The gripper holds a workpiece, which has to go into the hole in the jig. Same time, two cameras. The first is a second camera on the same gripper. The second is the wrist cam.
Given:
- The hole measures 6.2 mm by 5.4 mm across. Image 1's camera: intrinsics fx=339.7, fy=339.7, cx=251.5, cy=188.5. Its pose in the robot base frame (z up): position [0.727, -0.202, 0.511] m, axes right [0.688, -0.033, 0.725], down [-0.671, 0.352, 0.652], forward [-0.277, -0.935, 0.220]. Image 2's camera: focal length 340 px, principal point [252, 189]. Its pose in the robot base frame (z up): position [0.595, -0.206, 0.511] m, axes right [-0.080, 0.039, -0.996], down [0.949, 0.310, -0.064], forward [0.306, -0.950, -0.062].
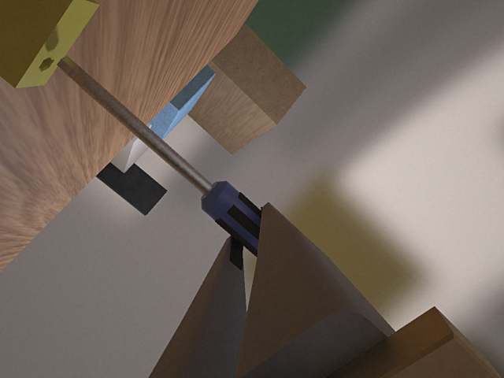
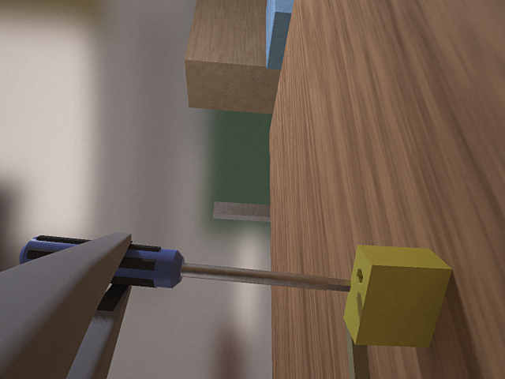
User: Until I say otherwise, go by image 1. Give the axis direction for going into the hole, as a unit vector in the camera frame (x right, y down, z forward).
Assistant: [-0.73, -0.65, -0.22]
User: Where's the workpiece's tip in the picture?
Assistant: [62, 61]
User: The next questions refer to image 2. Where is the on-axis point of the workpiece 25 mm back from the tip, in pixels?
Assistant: [292, 280]
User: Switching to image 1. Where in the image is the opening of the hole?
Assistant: [46, 64]
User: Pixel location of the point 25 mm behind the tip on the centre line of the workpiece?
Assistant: [117, 110]
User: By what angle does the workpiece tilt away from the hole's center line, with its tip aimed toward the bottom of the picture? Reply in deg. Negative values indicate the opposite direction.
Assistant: 0
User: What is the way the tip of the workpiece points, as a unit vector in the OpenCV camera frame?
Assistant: [-0.71, -0.65, -0.27]
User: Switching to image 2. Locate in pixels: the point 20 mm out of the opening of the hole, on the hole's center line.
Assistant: [313, 274]
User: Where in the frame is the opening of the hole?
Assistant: [359, 276]
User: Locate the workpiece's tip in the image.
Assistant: [349, 285]
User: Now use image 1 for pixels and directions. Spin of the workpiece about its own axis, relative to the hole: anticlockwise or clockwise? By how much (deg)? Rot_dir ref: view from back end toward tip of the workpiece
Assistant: 0 deg
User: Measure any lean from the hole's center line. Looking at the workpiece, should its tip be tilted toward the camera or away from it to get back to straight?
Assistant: away
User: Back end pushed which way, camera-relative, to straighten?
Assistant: Toward the camera.
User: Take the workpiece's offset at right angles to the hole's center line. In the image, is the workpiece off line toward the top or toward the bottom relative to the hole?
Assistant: Toward the top
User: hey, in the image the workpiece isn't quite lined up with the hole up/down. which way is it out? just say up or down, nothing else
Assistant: up
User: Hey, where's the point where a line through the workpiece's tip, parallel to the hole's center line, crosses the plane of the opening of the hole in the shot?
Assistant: [53, 53]
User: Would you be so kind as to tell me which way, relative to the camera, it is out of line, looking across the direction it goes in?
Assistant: Toward the camera
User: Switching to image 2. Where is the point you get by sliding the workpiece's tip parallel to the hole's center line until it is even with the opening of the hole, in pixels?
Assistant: [357, 286]
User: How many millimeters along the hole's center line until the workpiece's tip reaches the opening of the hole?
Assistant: 3.7 mm
